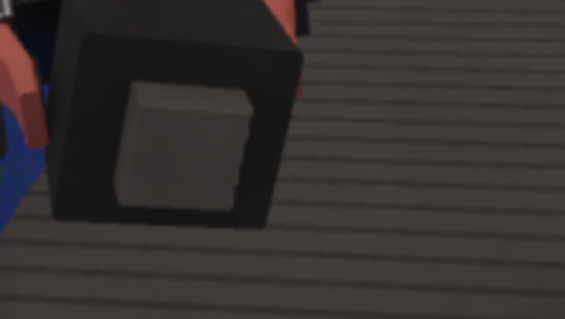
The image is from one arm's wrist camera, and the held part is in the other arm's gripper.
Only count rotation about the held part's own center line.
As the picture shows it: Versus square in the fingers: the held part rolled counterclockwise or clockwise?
Clockwise

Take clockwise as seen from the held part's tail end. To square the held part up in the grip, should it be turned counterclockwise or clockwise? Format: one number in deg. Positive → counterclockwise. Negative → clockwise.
-17
